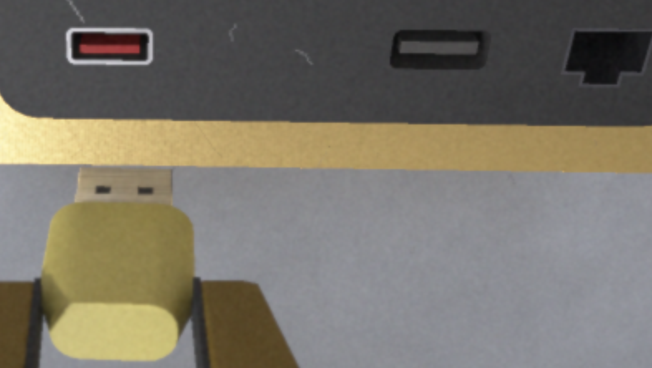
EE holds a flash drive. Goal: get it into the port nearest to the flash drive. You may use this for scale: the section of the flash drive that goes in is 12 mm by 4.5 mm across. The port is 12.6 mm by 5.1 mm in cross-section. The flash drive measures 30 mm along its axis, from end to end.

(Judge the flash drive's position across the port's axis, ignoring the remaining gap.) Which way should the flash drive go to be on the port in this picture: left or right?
left

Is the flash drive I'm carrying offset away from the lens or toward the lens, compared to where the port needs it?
It's offset toward the lens.

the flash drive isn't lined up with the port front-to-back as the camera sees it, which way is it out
forward, toward the camera
